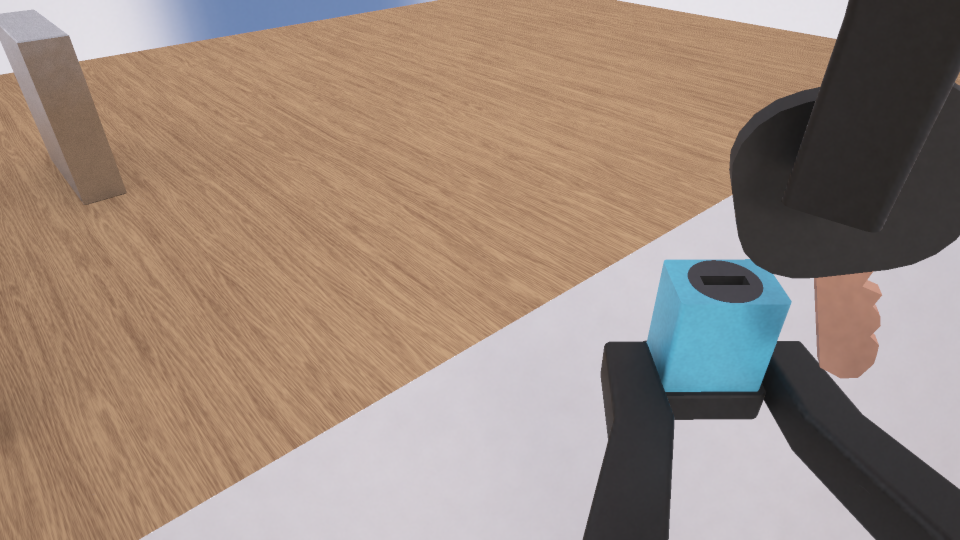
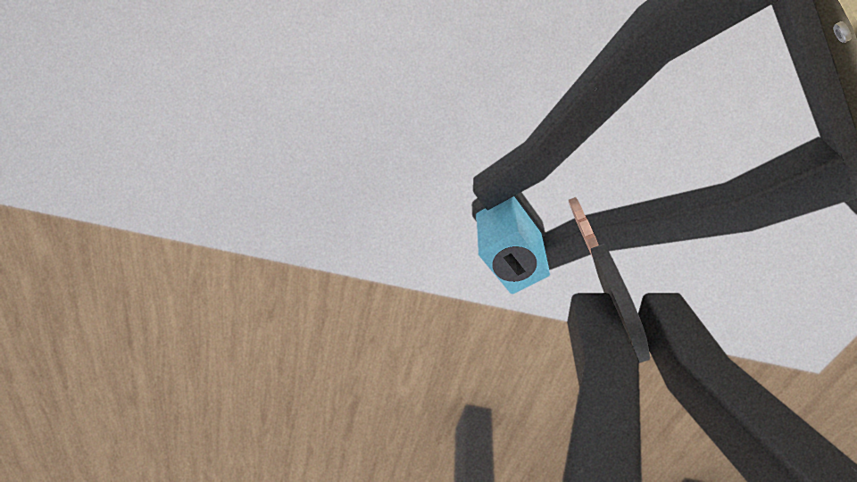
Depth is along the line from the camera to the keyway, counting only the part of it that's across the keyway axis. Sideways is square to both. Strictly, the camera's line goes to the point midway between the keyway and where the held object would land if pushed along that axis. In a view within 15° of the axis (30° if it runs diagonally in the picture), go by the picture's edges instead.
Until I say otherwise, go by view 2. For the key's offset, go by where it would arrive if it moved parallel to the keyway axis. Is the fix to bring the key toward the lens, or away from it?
Away from the lens, 19.4 mm.
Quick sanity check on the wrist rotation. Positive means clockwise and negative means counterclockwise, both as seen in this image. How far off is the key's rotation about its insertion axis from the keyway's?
13°
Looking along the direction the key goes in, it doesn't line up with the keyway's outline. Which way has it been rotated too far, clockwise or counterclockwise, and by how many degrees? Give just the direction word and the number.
clockwise 13
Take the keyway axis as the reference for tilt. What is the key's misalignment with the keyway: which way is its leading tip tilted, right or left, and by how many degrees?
Left, 7 degrees
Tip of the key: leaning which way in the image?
Left
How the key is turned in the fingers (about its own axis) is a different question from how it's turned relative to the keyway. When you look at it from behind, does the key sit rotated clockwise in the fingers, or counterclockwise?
counterclockwise
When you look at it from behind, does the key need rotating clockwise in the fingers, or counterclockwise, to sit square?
clockwise
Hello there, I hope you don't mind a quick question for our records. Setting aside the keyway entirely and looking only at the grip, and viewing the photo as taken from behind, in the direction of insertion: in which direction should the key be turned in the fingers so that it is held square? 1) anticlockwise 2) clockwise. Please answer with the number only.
2
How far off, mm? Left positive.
-21.3 mm
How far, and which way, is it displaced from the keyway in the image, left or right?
21.3 mm right
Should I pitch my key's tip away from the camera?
Yes.
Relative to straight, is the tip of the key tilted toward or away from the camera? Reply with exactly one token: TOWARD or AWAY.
TOWARD
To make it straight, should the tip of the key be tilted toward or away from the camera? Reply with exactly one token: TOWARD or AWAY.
AWAY
